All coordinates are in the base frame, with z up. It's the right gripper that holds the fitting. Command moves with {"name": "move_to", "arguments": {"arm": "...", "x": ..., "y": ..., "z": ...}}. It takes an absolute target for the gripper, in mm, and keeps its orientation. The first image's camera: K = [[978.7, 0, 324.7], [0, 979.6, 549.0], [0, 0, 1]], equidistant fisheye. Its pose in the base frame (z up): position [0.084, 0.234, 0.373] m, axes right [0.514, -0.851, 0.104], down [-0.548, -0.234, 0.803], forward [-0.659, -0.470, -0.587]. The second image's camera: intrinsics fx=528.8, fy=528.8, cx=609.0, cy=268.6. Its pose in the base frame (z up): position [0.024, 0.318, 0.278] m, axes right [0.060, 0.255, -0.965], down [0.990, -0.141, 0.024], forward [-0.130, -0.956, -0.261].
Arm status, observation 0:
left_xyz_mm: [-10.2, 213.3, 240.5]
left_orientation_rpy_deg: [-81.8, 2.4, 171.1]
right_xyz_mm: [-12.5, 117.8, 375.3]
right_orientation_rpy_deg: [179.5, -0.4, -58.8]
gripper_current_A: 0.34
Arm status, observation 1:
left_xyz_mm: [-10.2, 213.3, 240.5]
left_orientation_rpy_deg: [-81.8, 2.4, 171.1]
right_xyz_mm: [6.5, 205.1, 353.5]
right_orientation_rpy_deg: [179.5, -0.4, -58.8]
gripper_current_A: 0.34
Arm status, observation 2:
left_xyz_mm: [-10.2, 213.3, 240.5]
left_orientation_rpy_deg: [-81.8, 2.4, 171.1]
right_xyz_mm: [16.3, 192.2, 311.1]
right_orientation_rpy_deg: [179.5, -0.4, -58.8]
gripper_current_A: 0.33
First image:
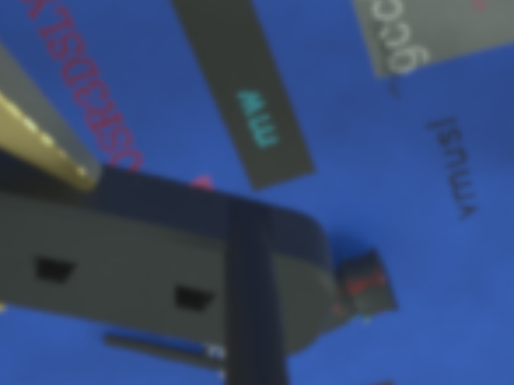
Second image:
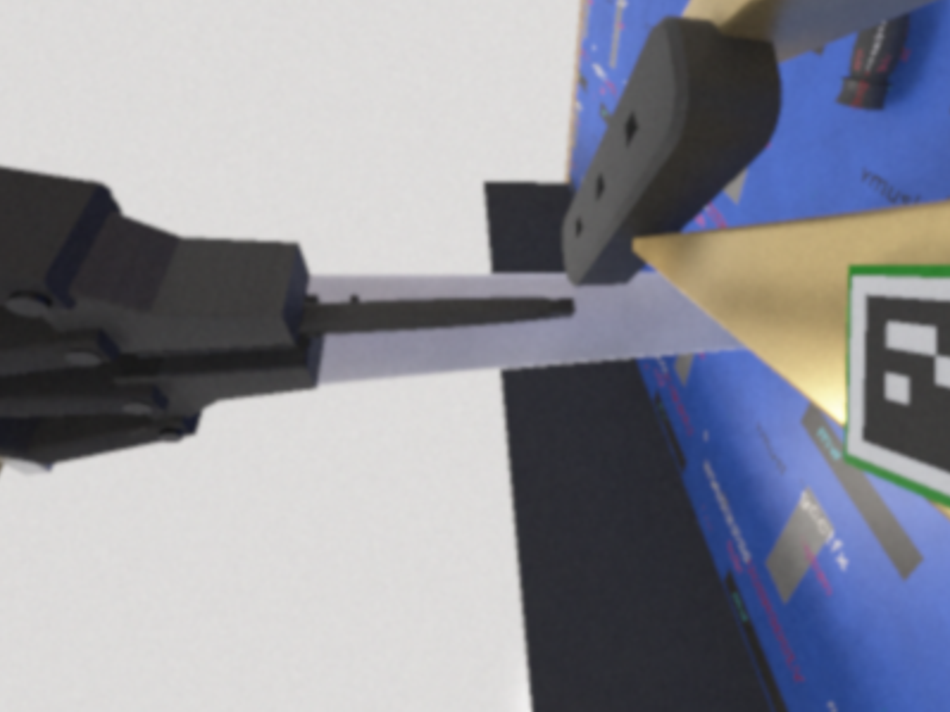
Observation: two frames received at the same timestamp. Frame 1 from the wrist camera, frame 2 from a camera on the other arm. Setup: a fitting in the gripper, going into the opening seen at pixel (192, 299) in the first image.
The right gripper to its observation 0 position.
{"name": "move_to", "arguments": {"arm": "right", "x": -12.5, "y": 117.8, "z": 375.3}}
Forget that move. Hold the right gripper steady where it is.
{"name": "move_to", "arguments": {"arm": "right", "x": 16.3, "y": 192.2, "z": 311.1}}
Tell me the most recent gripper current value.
0.33 A
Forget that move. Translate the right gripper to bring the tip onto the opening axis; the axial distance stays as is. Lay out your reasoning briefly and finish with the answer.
Now at [16.3, 192.2, 311.1]
Move by [-20.4, -1.5, 0.1]
x: 16.3 - 20.4 = -4.1
y: 192.2 - 1.5 = 190.7
z: 311.1 + 0.1 = 311.2
=> {"name": "move_to", "arguments": {"arm": "right", "x": -4.1, "y": 190.7, "z": 311.2}}
